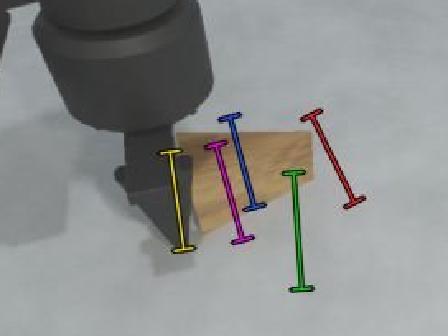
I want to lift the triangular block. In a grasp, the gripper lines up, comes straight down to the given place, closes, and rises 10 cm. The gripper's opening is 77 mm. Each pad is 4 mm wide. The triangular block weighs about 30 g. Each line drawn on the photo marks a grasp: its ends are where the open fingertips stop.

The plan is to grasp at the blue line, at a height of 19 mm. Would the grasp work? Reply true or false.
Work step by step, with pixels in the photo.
Open fingertips: (229, 117) and (254, 207)
Way in: clear.
The fingers overlap it by 15 mm from their tips.
Width at the pads: 26 mm
Once gripped, the pads press on it about 20° from head-on.
Weight: about 30 g
Center of mass: (231, 174), 7 mm horizontally from the middle of where it's gripped
The pads can hold that.
Answer: true
